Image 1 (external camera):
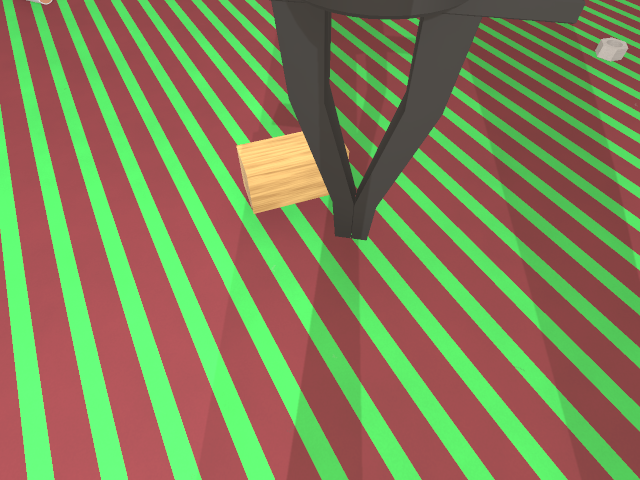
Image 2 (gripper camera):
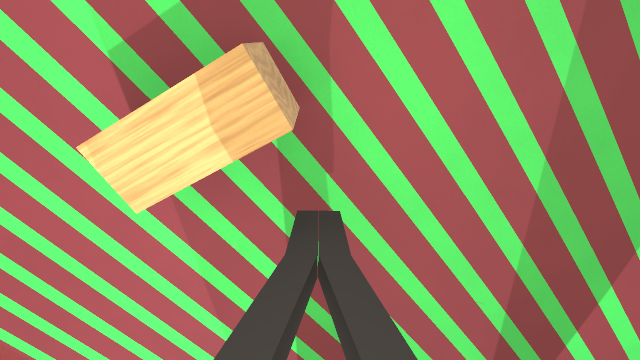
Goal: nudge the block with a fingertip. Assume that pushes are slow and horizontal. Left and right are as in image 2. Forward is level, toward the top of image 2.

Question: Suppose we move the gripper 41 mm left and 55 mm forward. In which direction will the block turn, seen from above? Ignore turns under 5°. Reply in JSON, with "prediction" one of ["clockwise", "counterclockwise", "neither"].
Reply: {"prediction": "counterclockwise"}

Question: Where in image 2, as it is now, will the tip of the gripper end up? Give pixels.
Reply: [186, 72]

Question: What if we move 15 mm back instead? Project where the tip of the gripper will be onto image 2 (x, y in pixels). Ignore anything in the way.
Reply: [318, 252]

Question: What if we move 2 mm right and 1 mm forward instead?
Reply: [323, 219]
